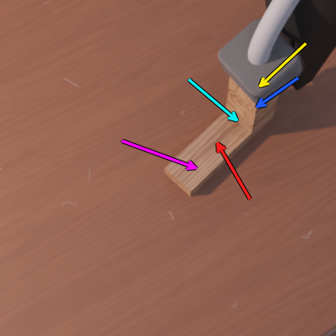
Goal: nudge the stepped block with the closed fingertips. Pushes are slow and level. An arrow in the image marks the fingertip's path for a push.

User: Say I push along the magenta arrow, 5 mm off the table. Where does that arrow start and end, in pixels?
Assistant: From (122, 141) to (195, 167)

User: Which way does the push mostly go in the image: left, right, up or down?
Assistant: right

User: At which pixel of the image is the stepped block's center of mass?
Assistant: (240, 112)

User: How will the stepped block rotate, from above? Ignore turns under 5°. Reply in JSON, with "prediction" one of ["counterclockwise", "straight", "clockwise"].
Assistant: {"prediction": "counterclockwise"}
